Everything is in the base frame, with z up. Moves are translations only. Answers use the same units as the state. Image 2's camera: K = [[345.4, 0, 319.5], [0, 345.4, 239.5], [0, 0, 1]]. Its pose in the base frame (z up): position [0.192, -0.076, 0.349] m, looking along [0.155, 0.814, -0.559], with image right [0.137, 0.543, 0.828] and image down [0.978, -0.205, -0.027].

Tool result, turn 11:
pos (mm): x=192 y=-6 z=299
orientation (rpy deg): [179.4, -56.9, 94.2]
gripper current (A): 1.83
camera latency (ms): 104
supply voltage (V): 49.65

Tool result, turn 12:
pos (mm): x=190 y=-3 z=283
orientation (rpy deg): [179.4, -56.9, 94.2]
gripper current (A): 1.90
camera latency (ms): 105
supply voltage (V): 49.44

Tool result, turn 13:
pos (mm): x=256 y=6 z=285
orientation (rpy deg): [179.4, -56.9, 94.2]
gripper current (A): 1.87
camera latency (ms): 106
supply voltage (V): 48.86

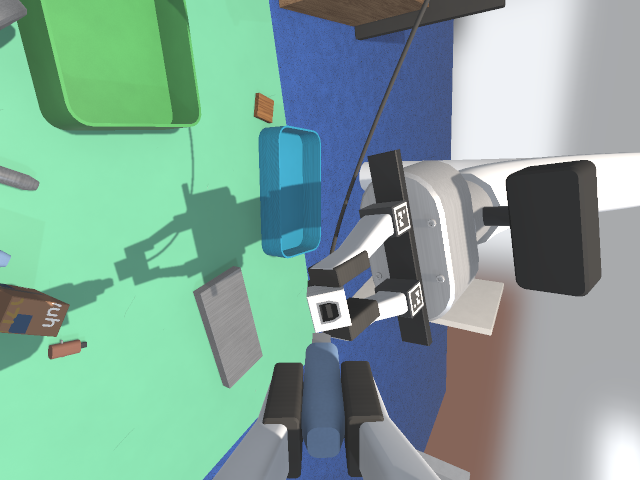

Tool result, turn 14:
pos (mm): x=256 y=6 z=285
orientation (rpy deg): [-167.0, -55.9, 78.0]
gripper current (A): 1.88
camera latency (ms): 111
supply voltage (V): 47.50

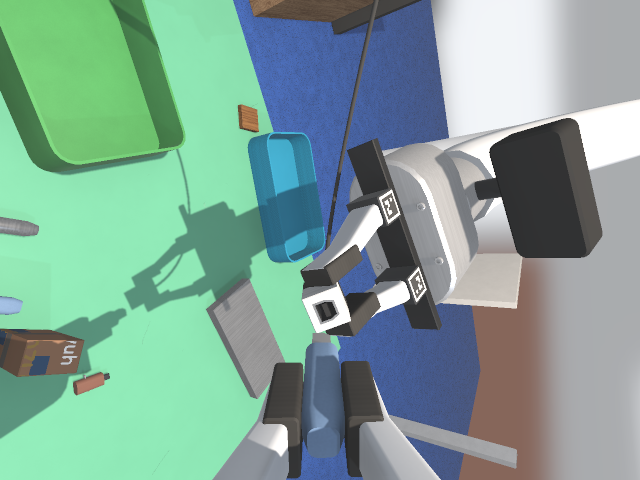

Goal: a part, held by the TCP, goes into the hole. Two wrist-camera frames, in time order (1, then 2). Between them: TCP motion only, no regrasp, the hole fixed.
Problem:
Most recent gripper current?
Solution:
1.88 A
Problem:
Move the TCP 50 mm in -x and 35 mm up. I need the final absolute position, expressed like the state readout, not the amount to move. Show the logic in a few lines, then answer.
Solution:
Now at x=256 y=6 z=285
Move by x=-50 y=0 z=35
x: 256 - 50 = 206
y: 6 + 0 = 6
z: 285 + 35 = 320
=> x=206 y=6 z=320
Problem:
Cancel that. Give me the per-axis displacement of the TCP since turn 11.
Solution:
x=64 y=12 z=-14
